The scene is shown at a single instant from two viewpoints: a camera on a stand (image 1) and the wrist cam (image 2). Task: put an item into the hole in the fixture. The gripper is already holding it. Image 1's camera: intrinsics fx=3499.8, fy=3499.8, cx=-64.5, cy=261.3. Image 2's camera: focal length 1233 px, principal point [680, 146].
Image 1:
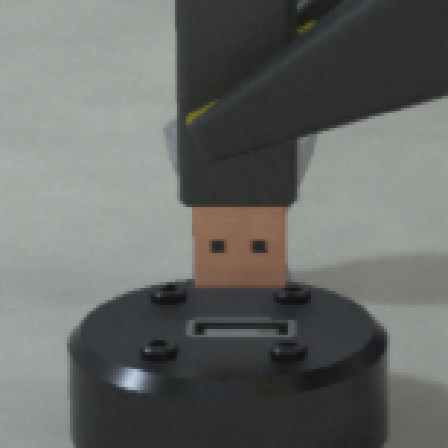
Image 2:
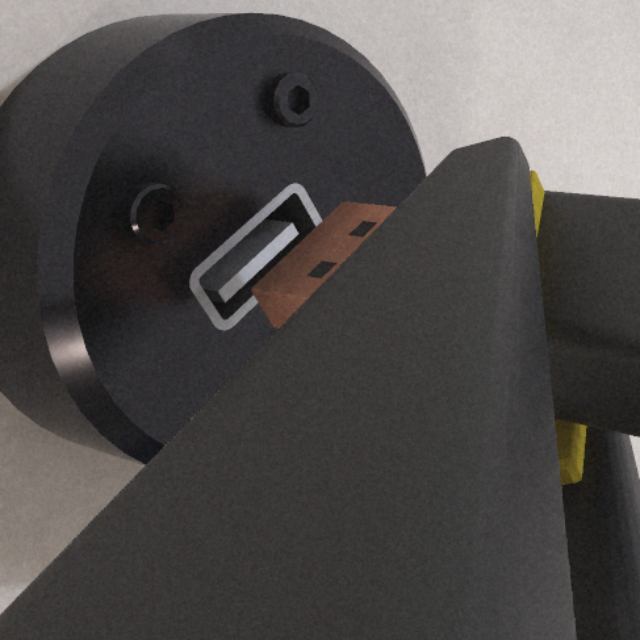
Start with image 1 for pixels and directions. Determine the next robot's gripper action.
It's lined up and straight, so guide it straight in.
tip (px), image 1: [240, 282]
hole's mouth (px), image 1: [240, 328]
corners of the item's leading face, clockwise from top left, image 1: [195, 276], [286, 276], [285, 288], [193, 288]
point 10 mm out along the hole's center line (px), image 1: [239, 256]
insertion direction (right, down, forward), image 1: [0.04, 0.94, 0.33]
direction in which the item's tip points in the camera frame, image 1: [0.04, 0.94, 0.33]
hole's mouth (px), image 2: [260, 254]
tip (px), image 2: [308, 262]
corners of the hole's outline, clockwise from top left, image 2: [196, 279], [295, 190], [318, 232], [224, 322]
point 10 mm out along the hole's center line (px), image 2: [336, 266]
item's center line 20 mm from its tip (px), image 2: [480, 288]
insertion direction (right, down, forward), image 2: [-0.83, -0.05, 0.55]
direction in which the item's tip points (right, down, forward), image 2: [-0.83, -0.05, 0.55]
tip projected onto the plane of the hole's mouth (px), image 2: [261, 255]
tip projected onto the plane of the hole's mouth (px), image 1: [241, 328]
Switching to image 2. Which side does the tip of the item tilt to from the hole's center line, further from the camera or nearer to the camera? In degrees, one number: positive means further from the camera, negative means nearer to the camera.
0
